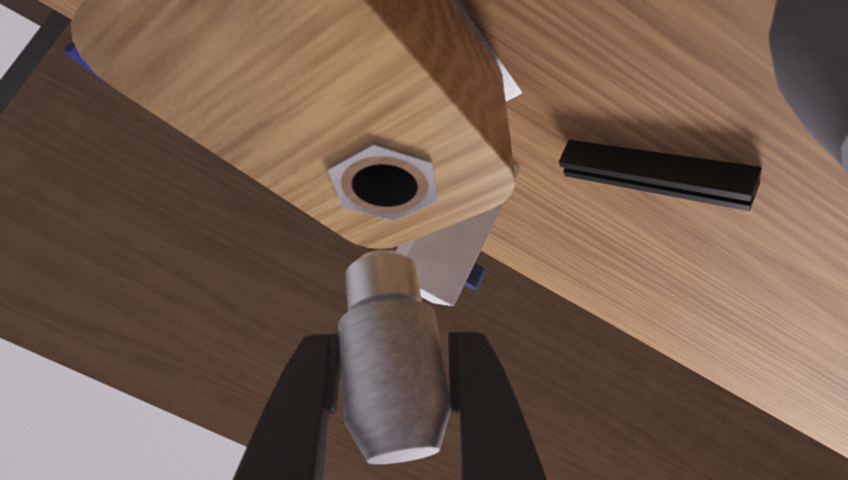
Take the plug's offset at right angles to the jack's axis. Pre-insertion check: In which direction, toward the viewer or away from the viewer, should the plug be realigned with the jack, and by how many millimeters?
Toward the viewer, 1 mm

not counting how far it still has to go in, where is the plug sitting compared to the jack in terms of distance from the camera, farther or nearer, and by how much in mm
farther, 1 mm

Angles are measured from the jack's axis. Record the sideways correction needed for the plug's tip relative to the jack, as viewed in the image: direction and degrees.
Right, 10°

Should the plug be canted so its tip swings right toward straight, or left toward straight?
Right
